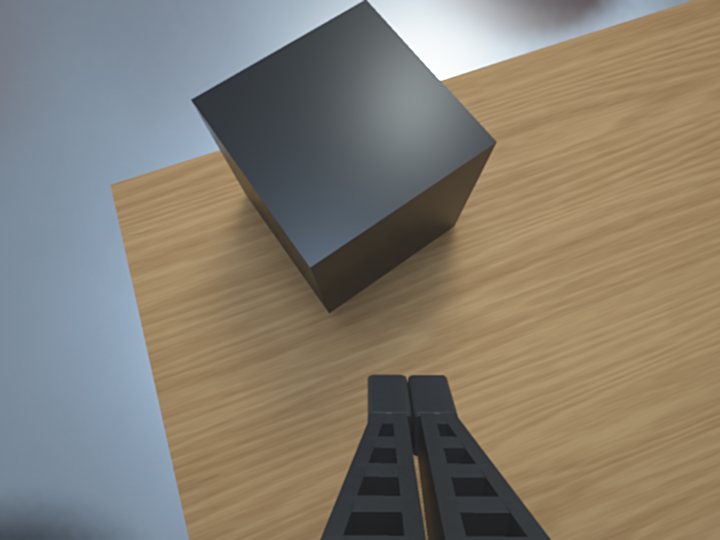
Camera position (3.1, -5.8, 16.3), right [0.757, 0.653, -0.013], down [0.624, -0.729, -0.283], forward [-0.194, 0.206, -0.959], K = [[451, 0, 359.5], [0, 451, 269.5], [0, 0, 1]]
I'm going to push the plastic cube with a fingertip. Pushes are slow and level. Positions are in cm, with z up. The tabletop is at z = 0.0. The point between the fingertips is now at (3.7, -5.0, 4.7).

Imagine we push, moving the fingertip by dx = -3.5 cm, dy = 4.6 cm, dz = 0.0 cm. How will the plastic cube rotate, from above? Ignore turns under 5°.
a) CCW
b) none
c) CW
a
